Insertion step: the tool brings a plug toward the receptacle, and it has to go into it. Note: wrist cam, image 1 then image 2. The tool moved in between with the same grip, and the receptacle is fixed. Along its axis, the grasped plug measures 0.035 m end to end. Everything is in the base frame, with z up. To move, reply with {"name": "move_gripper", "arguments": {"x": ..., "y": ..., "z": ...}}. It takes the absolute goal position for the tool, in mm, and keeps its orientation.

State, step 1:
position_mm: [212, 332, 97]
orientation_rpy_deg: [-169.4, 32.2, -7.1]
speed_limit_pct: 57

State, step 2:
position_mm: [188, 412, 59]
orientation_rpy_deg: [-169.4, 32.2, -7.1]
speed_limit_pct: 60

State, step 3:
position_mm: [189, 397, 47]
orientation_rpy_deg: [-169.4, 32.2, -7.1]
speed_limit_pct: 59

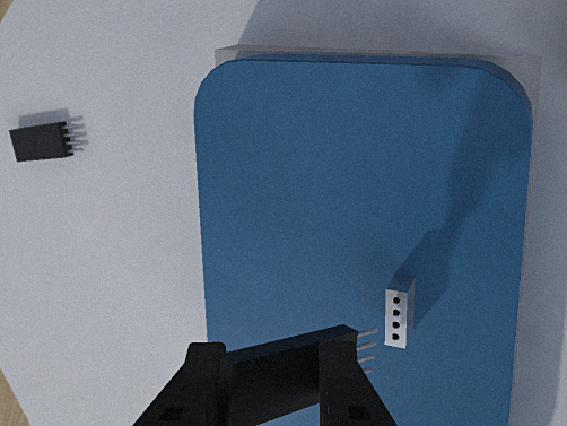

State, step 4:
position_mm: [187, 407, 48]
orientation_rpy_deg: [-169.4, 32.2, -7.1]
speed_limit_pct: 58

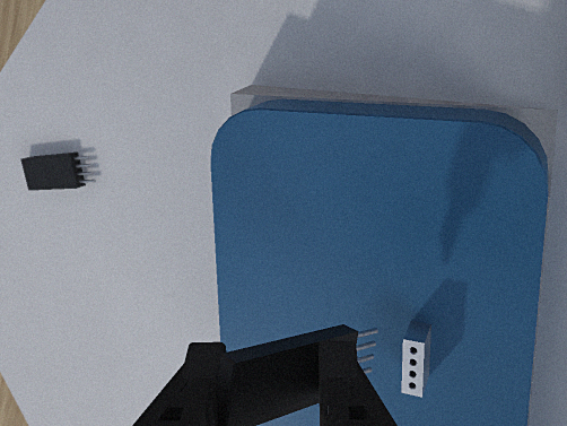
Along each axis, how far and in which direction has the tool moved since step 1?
[-25, 75, -49]
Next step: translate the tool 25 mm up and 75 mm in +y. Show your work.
Now at [187, 407, 48]
Move by [0, 75, 25]
x: 187 + 0 = 187
y: 407 + 75 = 482
z: 48 + 25 = 73
Final answer: {"name": "move_gripper", "arguments": {"x": 187, "y": 482, "z": 73}}
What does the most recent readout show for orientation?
[-169.4, 32.2, -7.1]
